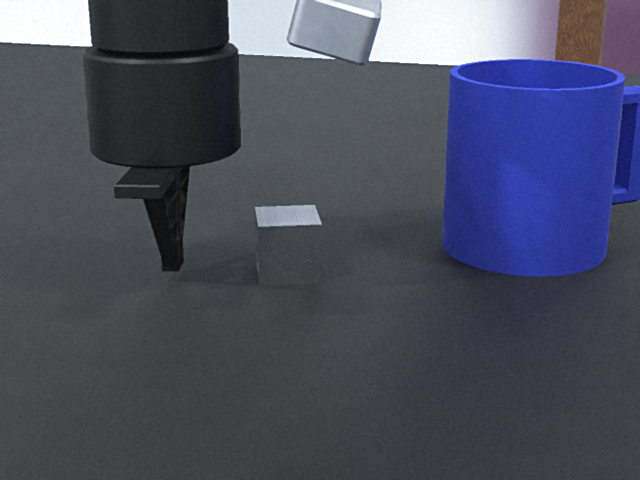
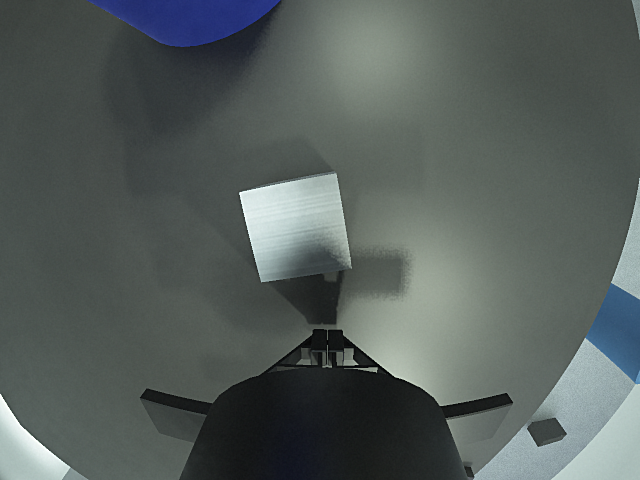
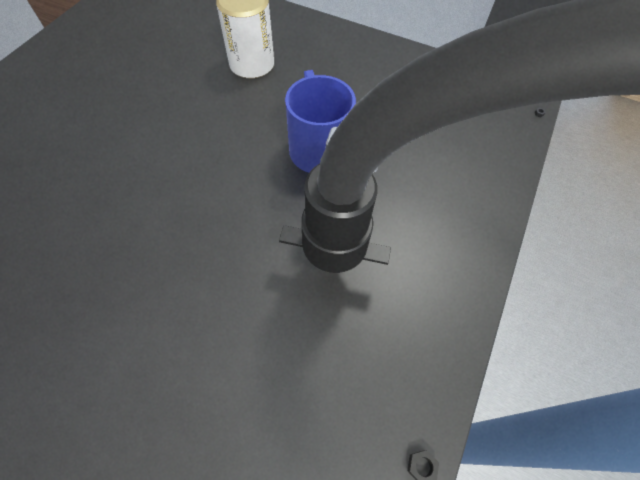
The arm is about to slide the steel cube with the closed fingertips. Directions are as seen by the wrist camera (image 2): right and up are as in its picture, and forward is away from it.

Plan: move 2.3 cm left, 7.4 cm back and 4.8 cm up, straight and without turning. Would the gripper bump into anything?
No.

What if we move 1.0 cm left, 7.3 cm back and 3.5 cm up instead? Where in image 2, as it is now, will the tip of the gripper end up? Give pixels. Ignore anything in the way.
(283, 293)
